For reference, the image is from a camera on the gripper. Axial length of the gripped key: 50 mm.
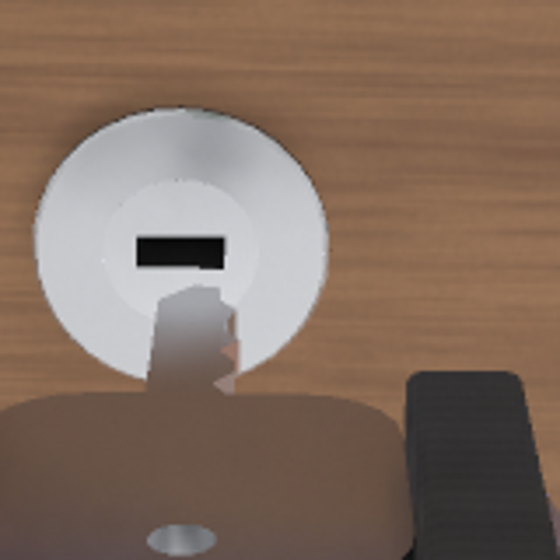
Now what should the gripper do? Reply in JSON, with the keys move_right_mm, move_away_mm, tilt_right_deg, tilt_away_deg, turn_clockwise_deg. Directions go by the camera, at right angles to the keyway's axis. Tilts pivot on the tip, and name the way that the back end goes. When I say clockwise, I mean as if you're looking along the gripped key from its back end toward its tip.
{"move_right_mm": -2.4, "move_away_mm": 1.8, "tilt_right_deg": 0, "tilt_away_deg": 2, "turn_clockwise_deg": 0}
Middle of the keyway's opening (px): (180, 252)
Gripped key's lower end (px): (205, 301)
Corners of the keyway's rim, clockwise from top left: (136, 235), (225, 236), (224, 268), (137, 267)
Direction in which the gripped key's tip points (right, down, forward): [-0.03, -0.29, 0.96]
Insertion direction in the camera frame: [-0.02, -0.32, 0.95]
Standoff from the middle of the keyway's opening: 14.5 mm
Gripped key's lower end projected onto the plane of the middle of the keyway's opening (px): (211, 234)
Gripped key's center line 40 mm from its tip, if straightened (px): (183, 553)
